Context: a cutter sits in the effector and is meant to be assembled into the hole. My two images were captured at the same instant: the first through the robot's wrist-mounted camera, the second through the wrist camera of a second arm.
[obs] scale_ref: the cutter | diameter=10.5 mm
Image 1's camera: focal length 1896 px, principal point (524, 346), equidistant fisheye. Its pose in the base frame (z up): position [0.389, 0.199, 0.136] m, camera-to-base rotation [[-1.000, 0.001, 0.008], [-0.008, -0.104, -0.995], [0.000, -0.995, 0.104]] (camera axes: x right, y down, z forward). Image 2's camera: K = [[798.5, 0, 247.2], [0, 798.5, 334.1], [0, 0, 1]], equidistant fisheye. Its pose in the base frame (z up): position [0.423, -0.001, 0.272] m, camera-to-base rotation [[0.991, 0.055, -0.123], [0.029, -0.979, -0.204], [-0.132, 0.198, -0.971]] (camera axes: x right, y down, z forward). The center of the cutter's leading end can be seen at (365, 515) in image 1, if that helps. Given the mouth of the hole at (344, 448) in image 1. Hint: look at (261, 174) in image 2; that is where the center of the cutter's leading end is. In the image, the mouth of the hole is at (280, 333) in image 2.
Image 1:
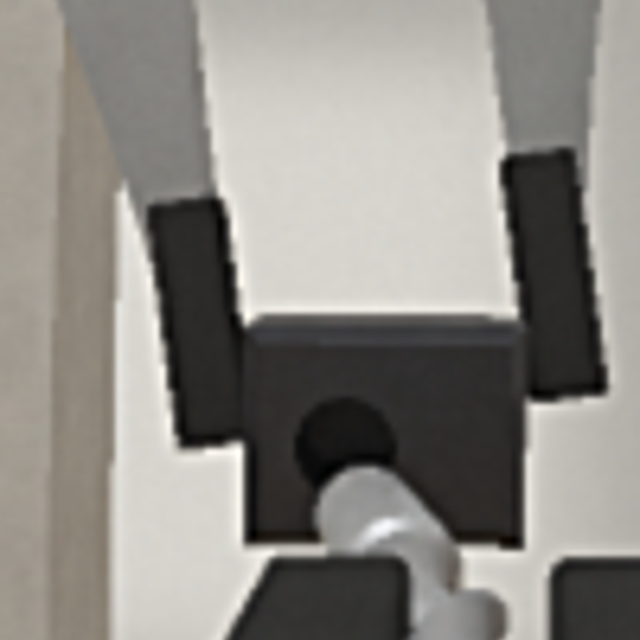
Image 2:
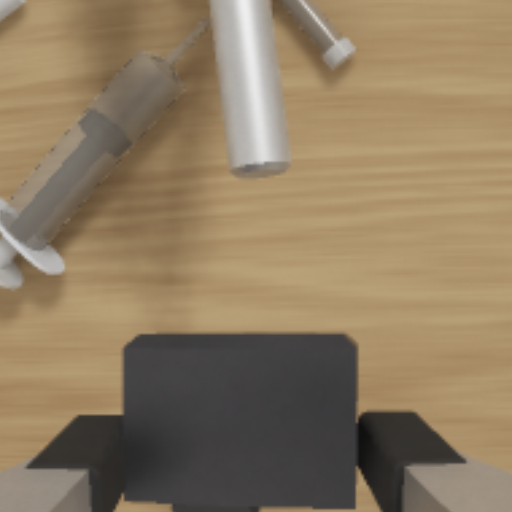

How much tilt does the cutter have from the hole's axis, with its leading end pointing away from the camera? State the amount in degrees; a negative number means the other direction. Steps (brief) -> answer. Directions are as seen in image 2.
If it were straight, the cutter would be seen about 101° from end-on
It's seen about 99° from end-on
Its back end leans 101 - 99 = 2° toward the camera, so its leading end points away from the camera
Answer: 2

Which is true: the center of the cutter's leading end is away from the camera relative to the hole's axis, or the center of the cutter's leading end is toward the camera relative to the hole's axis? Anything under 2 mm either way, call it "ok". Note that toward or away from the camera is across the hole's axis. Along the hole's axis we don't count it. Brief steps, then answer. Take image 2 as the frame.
Leading end at (261, 174), hole at (280, 333)
Gap along the axis ≈ 26.5 mm
Pushed straight in, it lands at (261, 333)
Its miss has a component of 0.3 px away from the camera
Scale that way ≈ 0.07 px/mm
Offset = 0.3 / 0.07 = 4.3 mm
Answer: Away

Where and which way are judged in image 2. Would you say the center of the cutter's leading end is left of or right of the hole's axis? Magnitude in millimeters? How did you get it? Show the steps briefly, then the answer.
Leading end at (261, 174), hole at (280, 333)
Gap along the axis ≈ 26.5 mm
Pushed straight in, it lands at (261, 333)
Its miss has a component of 19.1 px left
Scale that way ≈ 6.16 px/mm
Offset = 19.1 / 6.16 = 3.1 mm
Answer: Left, 3.1 mm

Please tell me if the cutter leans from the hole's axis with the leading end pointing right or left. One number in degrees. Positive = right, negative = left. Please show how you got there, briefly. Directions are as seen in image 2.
Leading end at (261, 174)
20 mm back along its center line: (247, 60)
If it were straight, that would be at (261, 60)
The difference has a component of 13.7 px left
At about 5.87 px/mm, that's 13.7 / 5.87 = 2.3 mm
Its back end leans asin(2.3 / 20) = 7° that way, so its leading end points right
Answer: 7
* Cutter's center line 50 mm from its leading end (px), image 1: (412, 594)
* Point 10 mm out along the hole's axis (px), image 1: (340, 460)
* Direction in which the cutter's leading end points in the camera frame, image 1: [-0.16, -0.04, 0.99]
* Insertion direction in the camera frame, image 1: [-0.05, -0.08, 1.00]
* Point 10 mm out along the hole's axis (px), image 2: (280, 271)
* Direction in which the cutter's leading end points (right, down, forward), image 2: [0.12, 0.99, 0.04]
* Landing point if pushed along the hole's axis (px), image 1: (374, 478)
